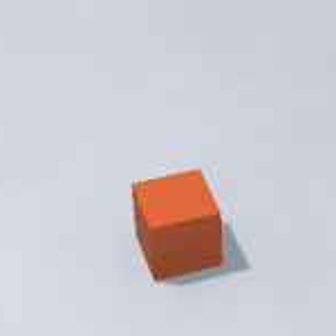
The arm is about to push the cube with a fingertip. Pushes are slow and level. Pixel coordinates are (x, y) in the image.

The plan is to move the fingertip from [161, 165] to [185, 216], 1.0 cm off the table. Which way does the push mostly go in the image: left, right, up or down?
down

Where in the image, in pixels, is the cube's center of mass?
[177, 224]

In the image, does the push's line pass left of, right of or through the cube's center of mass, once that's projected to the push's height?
Right of it

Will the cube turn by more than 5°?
Yes
